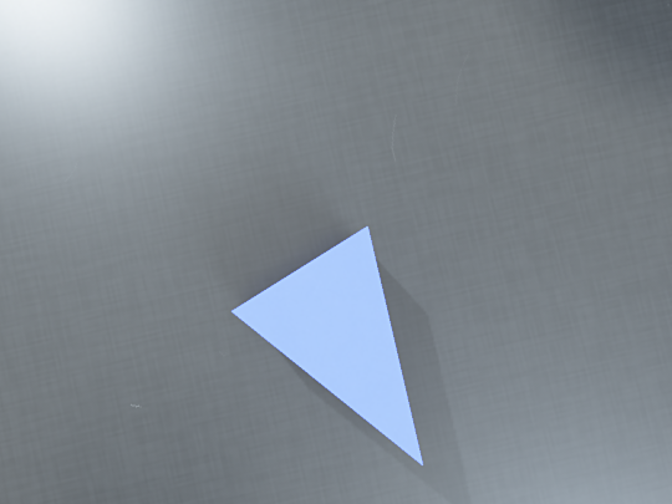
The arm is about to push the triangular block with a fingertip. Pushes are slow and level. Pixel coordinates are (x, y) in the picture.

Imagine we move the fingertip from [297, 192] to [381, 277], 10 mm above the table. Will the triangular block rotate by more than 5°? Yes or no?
Yes
